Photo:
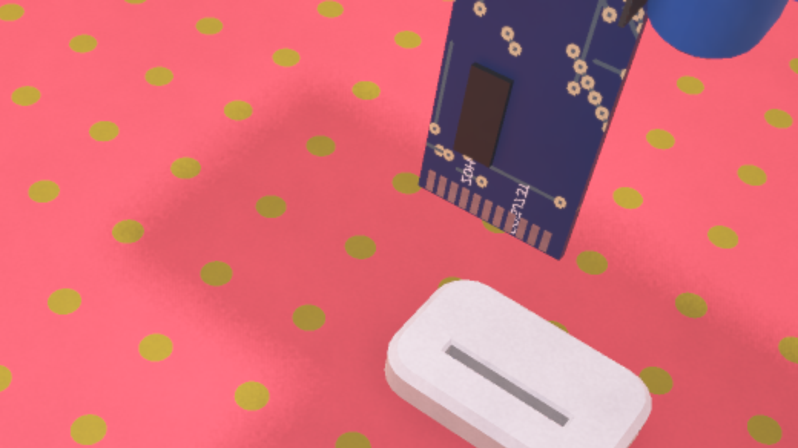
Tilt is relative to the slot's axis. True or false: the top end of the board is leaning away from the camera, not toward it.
True
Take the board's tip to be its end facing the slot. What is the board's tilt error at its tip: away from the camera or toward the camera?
The tip is off by 7° toward the camera.
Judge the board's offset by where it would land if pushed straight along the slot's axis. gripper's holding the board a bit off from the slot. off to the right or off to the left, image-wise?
to the left
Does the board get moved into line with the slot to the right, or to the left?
right
